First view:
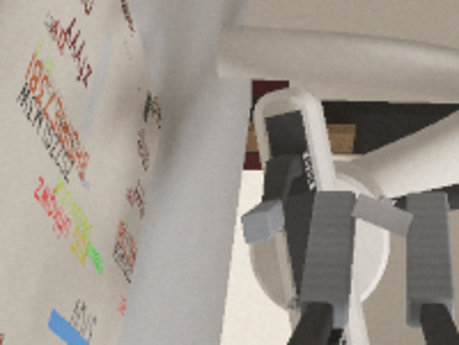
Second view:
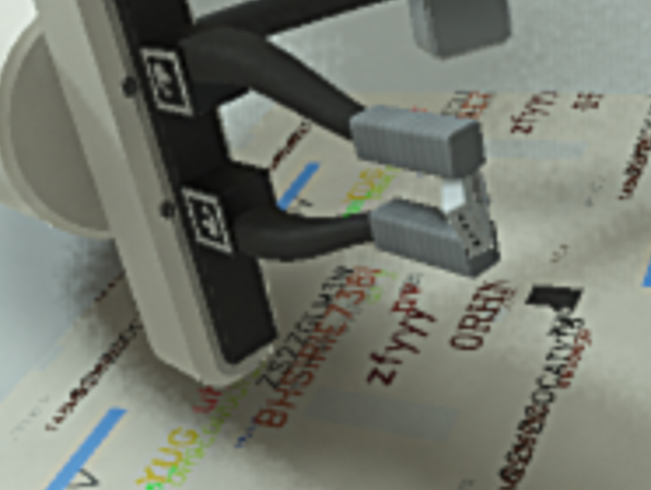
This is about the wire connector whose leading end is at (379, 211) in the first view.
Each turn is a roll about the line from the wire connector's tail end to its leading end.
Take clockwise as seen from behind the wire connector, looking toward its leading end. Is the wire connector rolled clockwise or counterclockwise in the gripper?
clockwise

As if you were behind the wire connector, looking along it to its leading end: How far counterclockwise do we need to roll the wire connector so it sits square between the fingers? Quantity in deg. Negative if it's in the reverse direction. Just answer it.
+21

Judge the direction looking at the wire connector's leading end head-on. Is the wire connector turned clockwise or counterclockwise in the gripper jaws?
counterclockwise

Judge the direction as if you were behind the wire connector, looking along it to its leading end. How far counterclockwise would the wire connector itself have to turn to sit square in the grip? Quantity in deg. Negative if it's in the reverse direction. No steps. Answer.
+21
